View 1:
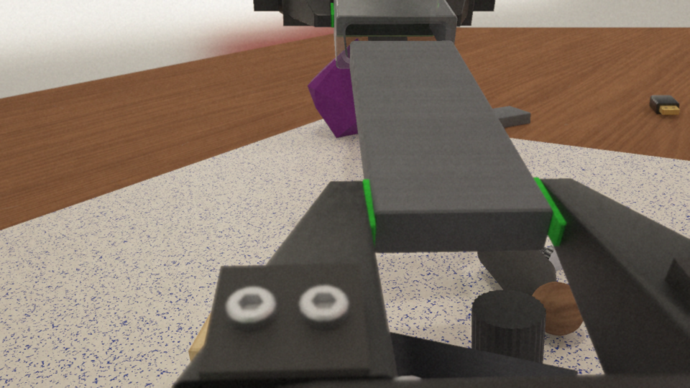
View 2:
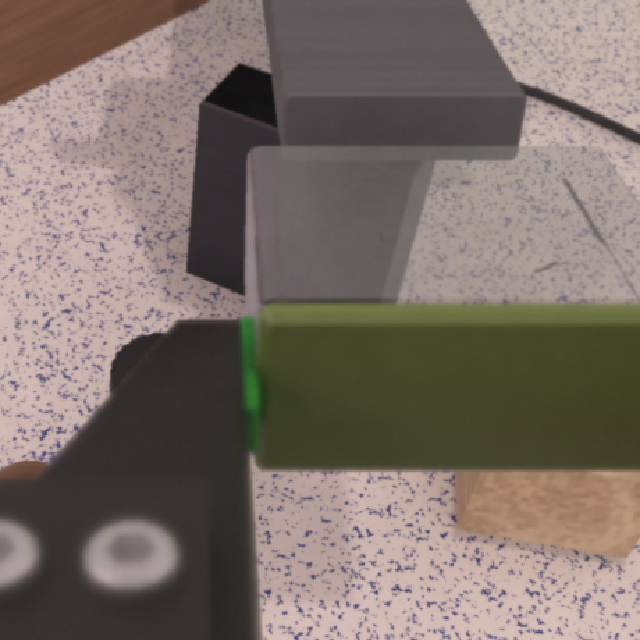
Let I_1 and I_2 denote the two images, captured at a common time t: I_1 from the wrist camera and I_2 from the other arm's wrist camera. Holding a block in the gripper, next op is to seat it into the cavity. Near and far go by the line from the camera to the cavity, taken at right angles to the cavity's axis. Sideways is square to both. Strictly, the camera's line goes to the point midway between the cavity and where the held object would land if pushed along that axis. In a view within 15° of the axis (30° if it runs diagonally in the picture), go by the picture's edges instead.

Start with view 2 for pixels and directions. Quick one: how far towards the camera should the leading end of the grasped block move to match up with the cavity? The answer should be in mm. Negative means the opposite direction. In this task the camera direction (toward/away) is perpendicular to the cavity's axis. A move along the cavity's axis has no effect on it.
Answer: -2.2
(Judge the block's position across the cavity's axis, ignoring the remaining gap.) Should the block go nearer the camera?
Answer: No
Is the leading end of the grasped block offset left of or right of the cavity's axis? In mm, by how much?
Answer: 1.8 mm right
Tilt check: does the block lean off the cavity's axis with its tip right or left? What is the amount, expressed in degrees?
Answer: 0 deg
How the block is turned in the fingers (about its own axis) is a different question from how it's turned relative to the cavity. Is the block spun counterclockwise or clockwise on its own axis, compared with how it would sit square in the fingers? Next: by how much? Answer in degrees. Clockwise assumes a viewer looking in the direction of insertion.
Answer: 0 deg
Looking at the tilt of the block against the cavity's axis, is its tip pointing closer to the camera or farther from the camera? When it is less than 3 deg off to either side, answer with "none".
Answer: none
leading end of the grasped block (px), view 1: (400, 55)
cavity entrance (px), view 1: (395, 42)
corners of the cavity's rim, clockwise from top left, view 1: (345, 25), (447, 25), (443, 59), (345, 60)
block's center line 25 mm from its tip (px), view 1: (412, 88)
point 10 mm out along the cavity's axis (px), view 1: (399, 53)
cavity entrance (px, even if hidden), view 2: (417, 218)
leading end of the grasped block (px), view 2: (402, 128)
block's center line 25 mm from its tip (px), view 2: (378, 61)
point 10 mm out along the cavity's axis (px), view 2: (405, 180)
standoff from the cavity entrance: 19.6 mm
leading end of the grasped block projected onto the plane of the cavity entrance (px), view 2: (427, 196)
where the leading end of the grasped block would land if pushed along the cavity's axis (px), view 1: (393, 34)
